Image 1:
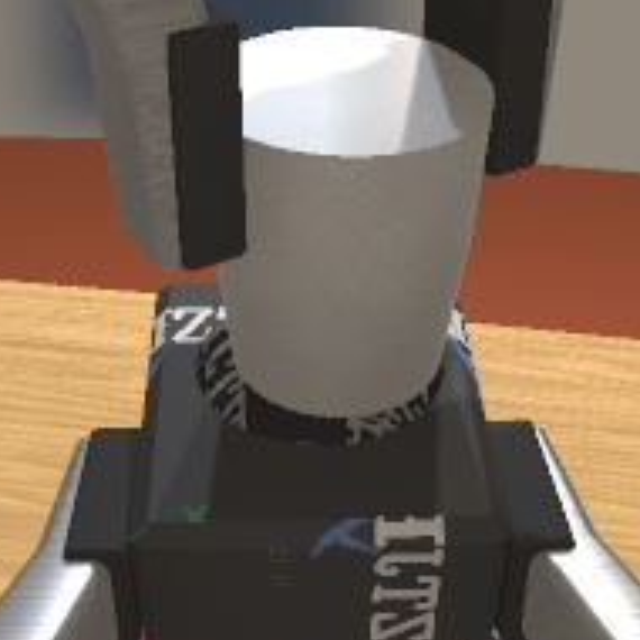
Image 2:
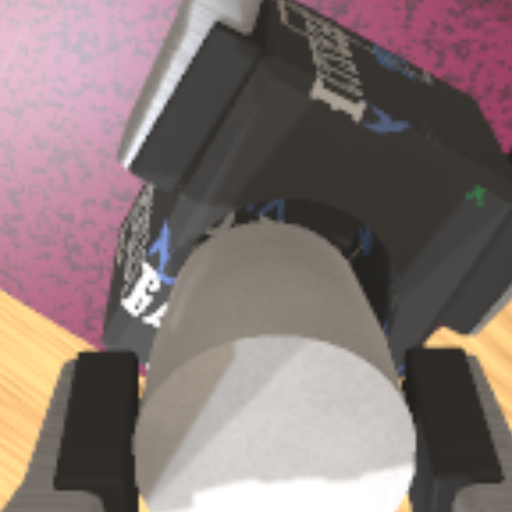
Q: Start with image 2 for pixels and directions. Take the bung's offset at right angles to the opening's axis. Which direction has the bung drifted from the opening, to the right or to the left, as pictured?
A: It has drifted to the left.

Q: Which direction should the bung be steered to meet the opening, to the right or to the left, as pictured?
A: It should be steered to the right.
